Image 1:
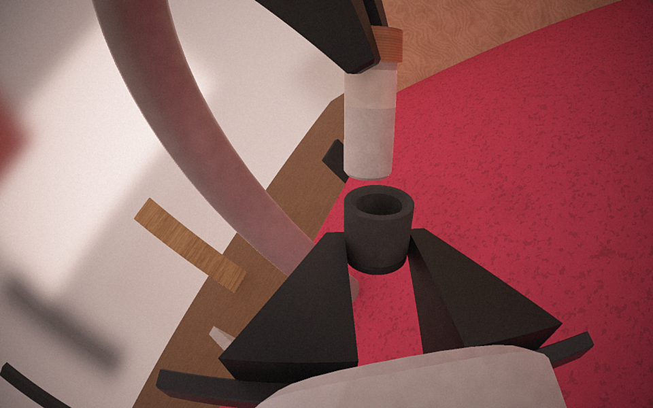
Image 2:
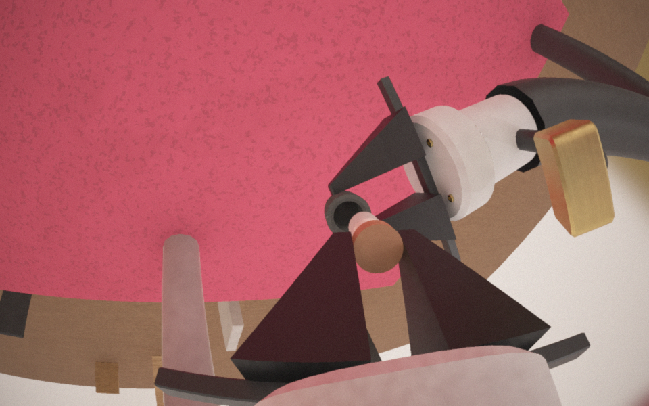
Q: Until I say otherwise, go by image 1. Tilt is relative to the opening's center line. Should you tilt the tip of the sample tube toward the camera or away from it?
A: away
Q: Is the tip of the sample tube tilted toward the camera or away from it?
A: toward
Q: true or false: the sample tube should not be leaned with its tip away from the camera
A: false
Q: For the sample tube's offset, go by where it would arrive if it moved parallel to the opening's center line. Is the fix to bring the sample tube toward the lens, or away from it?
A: Away from the lens, 4.5 mm.
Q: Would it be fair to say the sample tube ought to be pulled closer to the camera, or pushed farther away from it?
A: pushed
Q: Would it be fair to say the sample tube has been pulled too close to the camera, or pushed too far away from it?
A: pulled
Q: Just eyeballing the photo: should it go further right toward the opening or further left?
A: It should go further right.
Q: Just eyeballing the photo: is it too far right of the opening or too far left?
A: It's too far left.
